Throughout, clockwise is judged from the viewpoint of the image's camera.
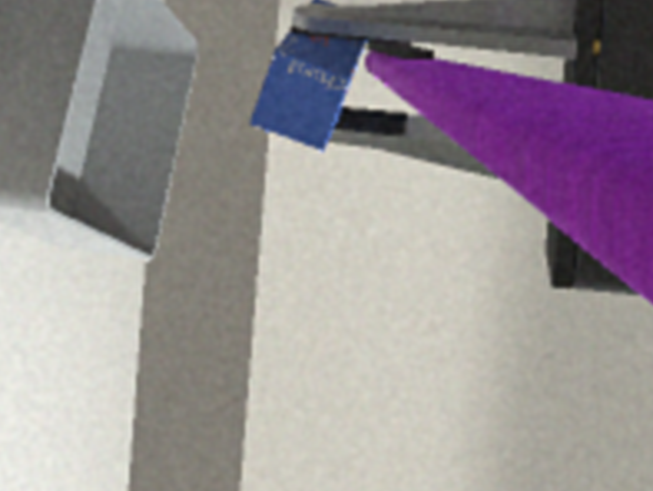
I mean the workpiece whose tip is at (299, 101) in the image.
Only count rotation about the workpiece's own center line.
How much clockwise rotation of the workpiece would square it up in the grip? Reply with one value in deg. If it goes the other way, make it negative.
-15
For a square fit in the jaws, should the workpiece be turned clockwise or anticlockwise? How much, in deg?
anticlockwise, 15°
